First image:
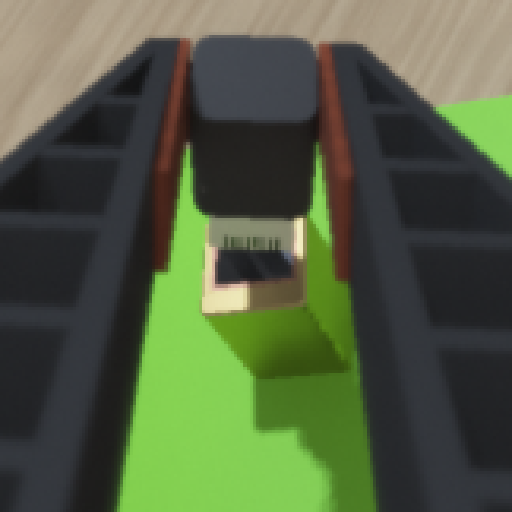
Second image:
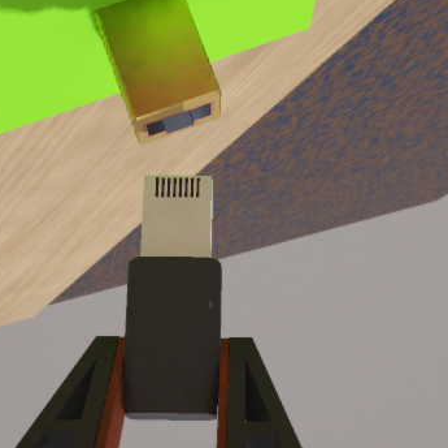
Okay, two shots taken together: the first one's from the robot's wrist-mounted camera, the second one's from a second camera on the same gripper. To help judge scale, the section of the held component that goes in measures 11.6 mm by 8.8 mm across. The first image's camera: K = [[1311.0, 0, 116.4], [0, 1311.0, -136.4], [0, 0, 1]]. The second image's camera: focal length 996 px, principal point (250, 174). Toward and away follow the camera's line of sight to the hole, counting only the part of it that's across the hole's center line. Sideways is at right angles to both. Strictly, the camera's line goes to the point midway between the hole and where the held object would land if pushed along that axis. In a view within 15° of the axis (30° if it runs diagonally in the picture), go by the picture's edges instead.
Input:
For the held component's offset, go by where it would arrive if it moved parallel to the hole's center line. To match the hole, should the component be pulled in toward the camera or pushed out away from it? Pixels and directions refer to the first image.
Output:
Pushed out
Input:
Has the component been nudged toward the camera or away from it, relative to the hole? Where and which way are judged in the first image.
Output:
Toward it
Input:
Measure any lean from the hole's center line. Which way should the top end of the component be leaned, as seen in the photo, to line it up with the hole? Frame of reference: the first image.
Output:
Left
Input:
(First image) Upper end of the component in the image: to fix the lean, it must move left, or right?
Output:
left
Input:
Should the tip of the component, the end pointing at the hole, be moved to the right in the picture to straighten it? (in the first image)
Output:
Yes
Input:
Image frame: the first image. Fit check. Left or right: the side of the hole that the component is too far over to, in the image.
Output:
Right
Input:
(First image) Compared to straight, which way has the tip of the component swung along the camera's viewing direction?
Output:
Away from the camera
